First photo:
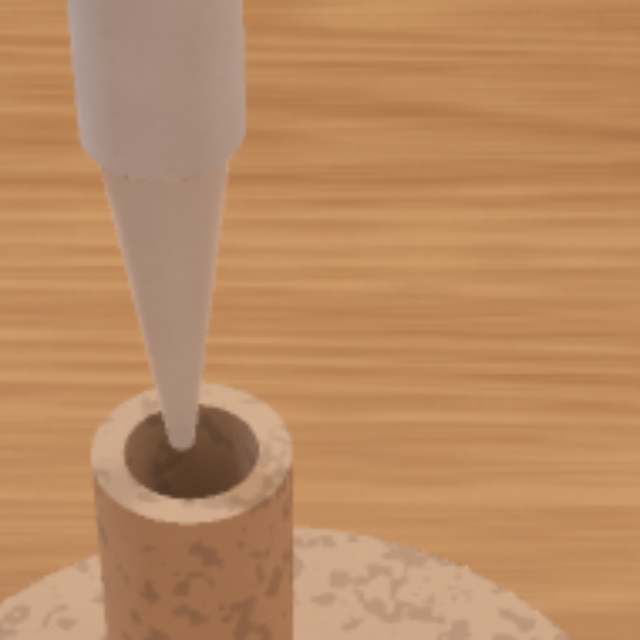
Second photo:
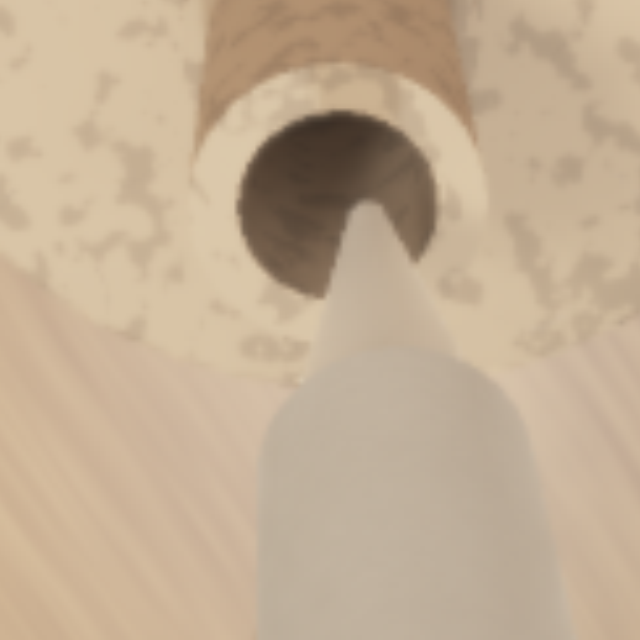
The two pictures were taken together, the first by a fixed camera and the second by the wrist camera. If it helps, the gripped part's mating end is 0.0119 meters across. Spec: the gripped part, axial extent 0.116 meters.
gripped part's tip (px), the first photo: (181, 441)
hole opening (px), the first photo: (191, 451)
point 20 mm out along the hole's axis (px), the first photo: (184, 293)
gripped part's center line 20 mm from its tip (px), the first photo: (172, 282)
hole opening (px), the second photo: (338, 206)
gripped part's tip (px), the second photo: (367, 218)
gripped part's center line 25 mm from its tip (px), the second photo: (385, 377)
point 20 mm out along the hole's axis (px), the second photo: (343, 325)
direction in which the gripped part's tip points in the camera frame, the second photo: [-0.12, -0.27, 0.96]
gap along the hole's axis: 3 mm
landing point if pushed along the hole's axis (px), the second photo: (366, 203)
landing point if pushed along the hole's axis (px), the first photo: (182, 463)
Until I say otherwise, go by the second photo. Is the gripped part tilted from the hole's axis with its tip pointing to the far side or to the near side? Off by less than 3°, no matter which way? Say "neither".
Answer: neither
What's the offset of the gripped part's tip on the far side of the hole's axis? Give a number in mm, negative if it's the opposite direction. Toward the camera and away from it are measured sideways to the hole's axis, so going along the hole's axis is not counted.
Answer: 0
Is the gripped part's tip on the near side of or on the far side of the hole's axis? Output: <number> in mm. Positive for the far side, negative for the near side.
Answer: 0
